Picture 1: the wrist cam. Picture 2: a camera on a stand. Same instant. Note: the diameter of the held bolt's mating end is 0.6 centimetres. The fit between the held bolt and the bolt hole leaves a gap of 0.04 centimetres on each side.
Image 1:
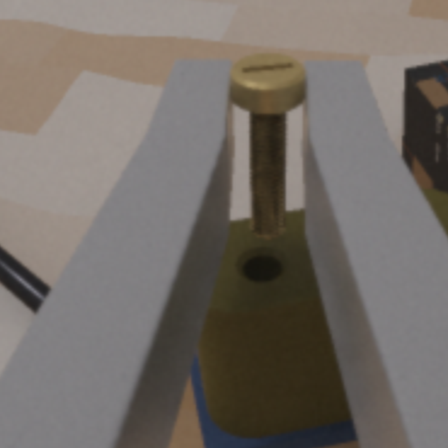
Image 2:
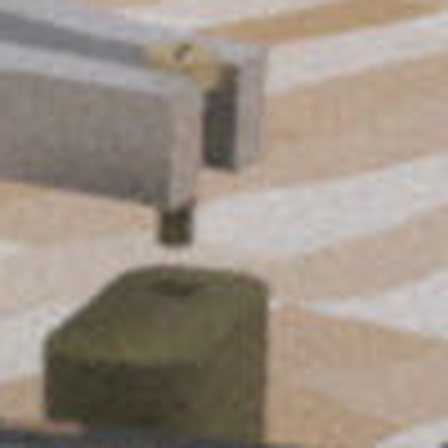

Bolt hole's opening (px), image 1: [261, 264]
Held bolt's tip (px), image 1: [268, 228]
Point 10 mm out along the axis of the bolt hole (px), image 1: [258, 219]
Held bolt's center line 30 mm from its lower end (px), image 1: [267, 68]
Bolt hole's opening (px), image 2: [173, 286]
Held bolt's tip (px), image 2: [174, 242]
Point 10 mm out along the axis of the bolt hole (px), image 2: [174, 222]
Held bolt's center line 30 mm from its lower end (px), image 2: [182, 50]
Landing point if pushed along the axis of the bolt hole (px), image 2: [173, 289]
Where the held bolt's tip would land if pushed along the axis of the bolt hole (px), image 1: [270, 260]
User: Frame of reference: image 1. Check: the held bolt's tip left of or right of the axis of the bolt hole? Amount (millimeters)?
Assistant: Right, 1.5 mm
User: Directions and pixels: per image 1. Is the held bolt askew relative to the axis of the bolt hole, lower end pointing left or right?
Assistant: Left
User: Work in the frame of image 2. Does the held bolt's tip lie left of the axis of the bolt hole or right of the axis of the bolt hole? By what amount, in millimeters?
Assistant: 0.0 mm
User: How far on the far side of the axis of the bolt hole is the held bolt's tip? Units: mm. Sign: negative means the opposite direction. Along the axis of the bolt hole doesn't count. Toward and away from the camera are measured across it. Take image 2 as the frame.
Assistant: -1.6
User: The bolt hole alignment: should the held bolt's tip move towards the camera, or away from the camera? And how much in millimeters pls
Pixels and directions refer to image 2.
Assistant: Away, 1.6 mm
